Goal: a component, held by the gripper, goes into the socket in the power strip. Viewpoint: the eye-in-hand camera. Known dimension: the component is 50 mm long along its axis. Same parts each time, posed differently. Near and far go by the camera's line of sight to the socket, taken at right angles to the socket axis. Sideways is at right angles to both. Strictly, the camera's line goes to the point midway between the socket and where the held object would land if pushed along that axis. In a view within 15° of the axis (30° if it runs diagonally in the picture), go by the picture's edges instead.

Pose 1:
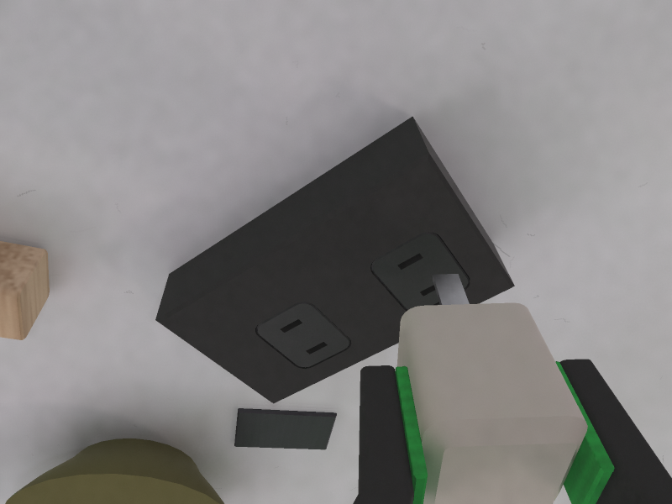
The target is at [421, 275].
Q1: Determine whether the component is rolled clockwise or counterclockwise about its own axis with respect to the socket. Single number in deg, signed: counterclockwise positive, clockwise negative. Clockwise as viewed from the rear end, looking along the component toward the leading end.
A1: -34
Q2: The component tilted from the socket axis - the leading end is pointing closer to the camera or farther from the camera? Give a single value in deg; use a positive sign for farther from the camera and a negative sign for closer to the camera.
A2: 4
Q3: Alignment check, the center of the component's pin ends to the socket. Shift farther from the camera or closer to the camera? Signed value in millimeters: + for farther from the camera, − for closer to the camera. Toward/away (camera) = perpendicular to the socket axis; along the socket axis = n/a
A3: 1
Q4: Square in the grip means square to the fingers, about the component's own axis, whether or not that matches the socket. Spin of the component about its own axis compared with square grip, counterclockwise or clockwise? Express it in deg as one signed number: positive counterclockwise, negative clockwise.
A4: 0
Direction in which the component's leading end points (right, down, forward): [-0.03, -0.57, 0.82]

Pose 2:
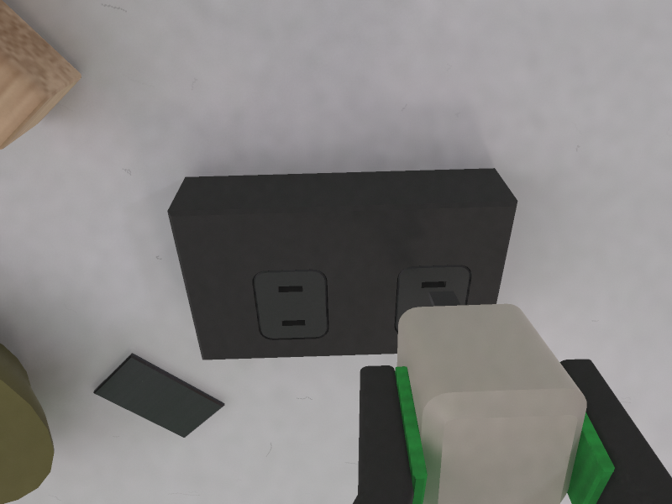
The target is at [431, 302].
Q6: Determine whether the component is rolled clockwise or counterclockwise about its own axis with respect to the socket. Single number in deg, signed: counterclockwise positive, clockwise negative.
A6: 0
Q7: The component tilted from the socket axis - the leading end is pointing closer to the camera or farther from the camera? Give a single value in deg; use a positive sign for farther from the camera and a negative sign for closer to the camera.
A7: 10
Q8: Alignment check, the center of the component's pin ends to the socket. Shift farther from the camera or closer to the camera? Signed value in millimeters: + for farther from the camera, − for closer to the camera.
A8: 6
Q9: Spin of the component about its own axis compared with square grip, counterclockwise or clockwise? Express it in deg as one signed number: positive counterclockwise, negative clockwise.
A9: 0
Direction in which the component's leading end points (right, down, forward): [-0.03, -0.40, 0.92]

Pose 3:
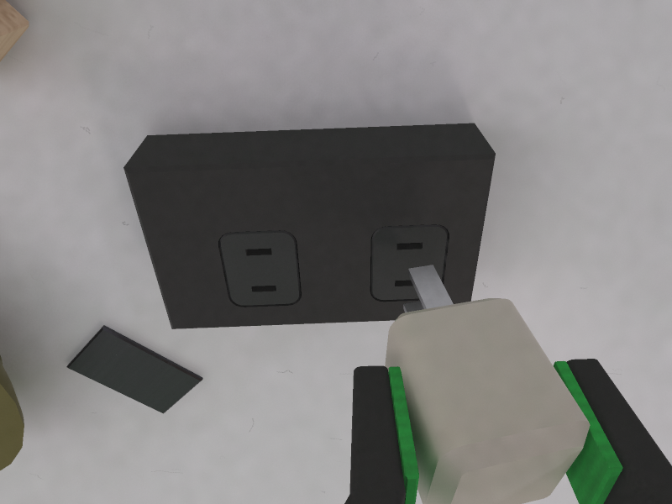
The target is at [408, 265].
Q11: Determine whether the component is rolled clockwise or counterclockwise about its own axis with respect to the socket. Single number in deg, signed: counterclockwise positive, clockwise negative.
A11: -1
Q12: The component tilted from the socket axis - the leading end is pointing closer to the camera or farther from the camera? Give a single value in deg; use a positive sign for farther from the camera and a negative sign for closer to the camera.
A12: -10
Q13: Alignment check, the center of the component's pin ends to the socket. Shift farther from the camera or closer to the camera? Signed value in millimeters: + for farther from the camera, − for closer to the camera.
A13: 3
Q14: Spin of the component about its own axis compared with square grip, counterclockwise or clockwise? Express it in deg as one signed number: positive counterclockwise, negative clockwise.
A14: -1
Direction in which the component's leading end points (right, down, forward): [-0.21, -0.66, 0.72]

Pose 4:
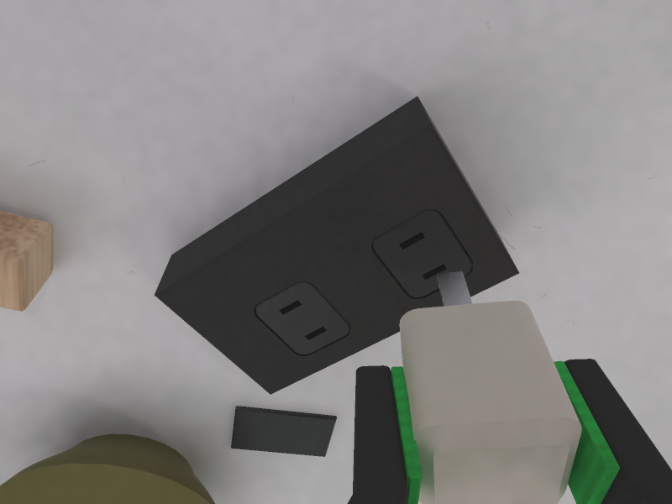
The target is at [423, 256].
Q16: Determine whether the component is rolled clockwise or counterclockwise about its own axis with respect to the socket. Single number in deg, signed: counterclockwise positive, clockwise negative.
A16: -27
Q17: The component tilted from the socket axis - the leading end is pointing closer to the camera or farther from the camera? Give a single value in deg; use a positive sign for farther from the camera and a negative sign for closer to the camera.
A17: -1
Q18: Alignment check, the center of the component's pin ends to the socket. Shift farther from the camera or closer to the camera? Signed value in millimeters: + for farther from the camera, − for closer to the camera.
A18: -5
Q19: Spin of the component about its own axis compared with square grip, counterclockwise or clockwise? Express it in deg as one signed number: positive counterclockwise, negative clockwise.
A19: 7
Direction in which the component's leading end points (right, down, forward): [0.02, -0.59, 0.81]

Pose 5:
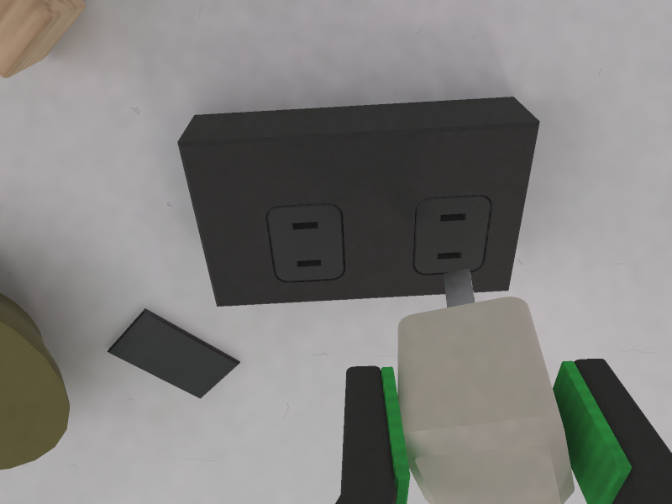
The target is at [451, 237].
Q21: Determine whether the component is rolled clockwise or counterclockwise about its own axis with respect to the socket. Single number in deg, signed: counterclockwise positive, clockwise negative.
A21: 18
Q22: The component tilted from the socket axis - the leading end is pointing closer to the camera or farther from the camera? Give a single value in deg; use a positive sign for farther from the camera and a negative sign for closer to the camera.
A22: -1
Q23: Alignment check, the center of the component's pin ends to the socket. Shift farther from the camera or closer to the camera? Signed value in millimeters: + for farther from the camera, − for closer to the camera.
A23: -4
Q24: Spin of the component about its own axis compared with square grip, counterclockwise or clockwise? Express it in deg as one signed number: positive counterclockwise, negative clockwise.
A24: 20
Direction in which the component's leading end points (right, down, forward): [0.10, -0.61, 0.78]

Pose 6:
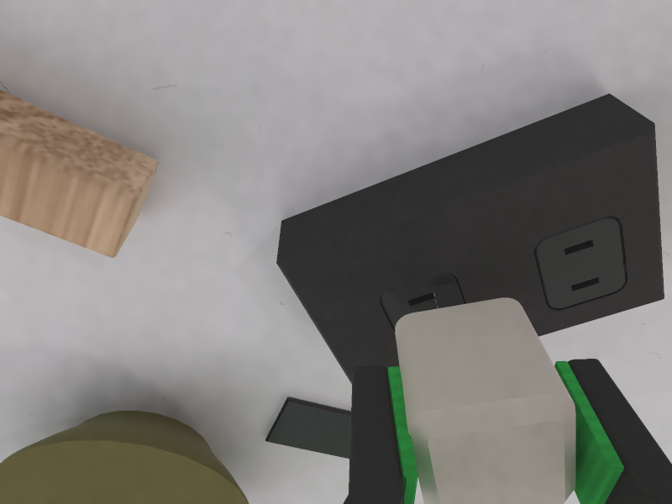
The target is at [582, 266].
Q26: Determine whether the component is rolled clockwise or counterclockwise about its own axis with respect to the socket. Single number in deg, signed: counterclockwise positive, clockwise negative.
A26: -10
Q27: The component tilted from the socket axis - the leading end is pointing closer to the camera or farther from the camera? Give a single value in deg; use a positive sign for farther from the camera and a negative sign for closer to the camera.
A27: 8
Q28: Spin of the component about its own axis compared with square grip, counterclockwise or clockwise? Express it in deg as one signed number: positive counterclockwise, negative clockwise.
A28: 12
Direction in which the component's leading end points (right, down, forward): [0.03, -0.47, 0.88]

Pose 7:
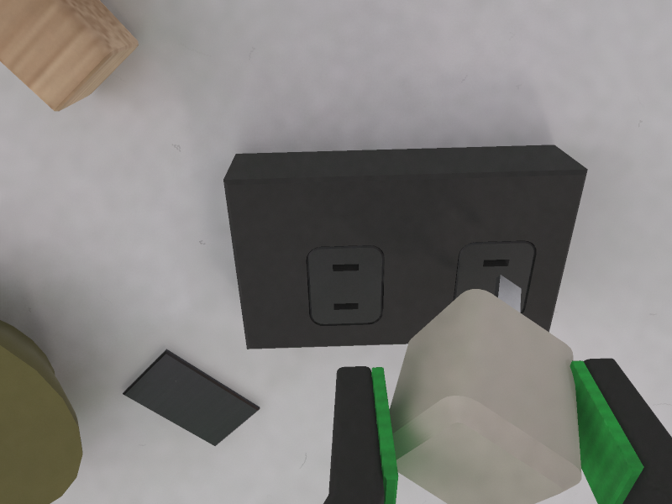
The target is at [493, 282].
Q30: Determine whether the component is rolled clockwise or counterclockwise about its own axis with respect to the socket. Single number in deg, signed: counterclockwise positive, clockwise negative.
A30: -31
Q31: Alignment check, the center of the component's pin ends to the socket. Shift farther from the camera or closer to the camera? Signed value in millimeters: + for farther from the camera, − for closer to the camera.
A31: 4
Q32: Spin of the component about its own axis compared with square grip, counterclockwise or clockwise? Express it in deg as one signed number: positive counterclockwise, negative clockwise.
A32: -30
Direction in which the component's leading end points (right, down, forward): [0.31, -0.56, 0.77]

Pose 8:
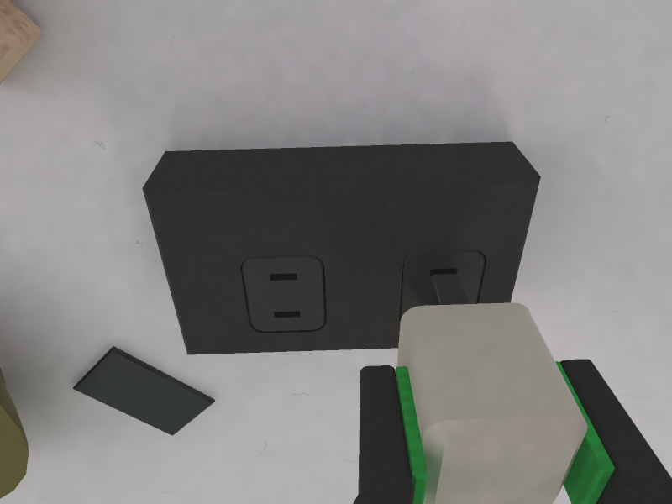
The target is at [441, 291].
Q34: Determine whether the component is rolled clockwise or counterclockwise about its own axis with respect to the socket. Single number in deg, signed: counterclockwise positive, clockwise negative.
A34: 0
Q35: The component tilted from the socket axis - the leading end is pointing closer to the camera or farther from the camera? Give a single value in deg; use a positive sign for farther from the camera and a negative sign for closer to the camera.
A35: 0
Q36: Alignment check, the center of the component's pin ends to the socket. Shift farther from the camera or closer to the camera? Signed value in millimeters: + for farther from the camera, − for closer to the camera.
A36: 0
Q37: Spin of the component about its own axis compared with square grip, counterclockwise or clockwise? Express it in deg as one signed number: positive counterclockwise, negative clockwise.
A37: 0
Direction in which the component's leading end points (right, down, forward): [-0.03, -0.57, 0.82]
